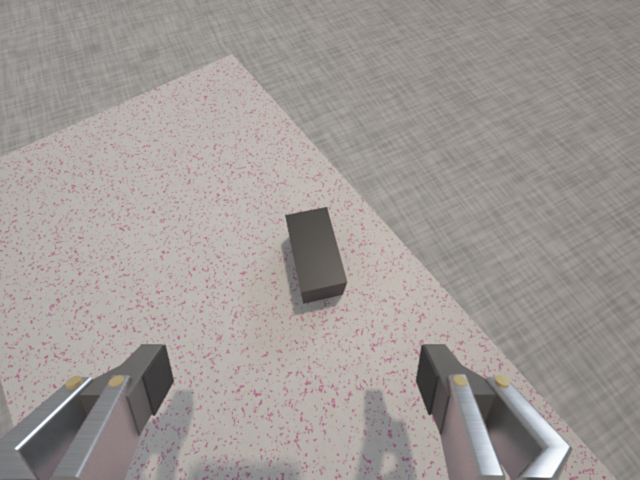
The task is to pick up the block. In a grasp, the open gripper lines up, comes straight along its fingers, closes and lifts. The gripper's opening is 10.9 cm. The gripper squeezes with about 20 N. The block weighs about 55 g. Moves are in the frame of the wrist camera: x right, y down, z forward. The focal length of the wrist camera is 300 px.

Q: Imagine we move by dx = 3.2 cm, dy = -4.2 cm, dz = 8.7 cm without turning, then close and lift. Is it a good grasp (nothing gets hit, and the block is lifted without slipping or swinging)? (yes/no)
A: yes
